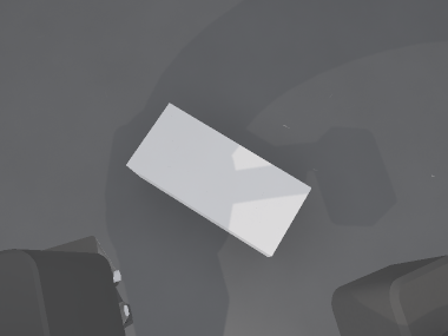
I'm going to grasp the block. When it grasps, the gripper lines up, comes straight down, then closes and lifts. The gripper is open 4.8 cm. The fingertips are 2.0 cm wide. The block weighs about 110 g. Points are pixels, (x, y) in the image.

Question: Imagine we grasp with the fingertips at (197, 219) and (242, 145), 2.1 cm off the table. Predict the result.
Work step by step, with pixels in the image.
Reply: Way in: clear.
The fingers overlap it by 1.4 cm from their tips.
Width at the pads: 4.0 cm
Once gripped, the pads press on it head-on.
Weight: about 110 g
Center of mass: (220, 182), 0.1 cm horizontally from the middle of where it's gripped
The pads can hold that.
Answer: It's held firmly, and lifts cleanly.
